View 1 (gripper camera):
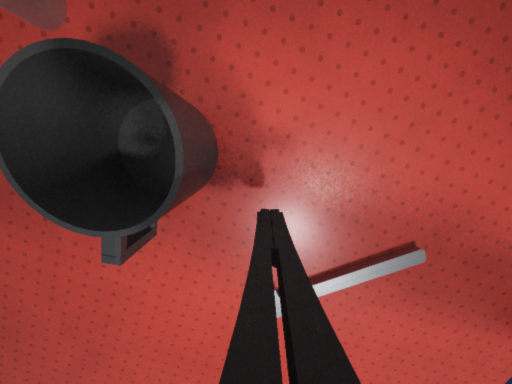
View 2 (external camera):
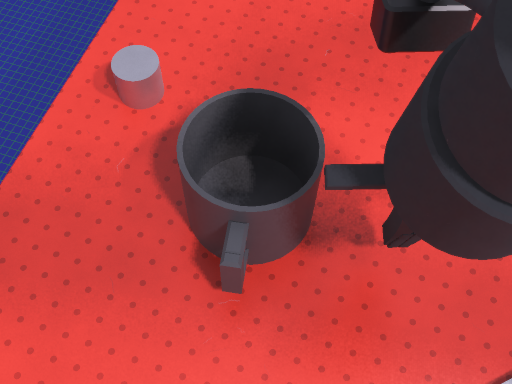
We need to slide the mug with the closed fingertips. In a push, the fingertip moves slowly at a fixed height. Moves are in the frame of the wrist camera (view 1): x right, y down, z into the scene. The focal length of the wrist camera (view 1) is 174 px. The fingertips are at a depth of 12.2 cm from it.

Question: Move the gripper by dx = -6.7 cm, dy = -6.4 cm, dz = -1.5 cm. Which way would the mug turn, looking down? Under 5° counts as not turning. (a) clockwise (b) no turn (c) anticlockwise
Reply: c

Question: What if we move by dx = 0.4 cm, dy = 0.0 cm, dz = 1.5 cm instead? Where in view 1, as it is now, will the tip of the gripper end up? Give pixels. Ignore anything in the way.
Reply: (272, 214)

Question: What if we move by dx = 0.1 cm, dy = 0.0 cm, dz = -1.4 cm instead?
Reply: (272, 220)

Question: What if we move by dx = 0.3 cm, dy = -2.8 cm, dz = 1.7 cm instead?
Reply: (271, 180)

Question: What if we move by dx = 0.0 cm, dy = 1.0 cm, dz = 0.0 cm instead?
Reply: (269, 231)

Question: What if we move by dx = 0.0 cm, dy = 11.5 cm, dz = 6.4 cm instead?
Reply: (264, 315)

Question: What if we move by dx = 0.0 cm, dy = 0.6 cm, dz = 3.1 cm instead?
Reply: (266, 218)
